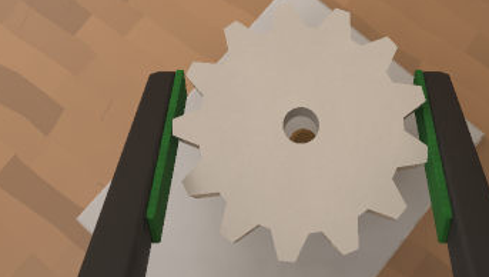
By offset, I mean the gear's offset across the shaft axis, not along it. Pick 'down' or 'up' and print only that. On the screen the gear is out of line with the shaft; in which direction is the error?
up
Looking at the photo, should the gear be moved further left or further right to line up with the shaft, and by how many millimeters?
Further right, 0.7 mm
